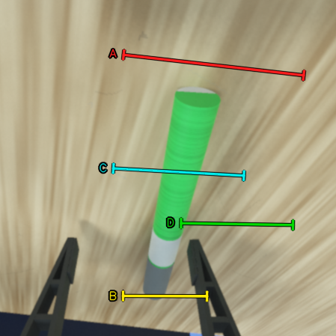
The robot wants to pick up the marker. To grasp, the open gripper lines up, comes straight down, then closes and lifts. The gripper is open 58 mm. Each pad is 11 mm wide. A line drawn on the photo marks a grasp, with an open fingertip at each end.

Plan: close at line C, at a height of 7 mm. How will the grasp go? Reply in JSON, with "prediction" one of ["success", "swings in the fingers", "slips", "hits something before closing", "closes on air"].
{"prediction": "success"}
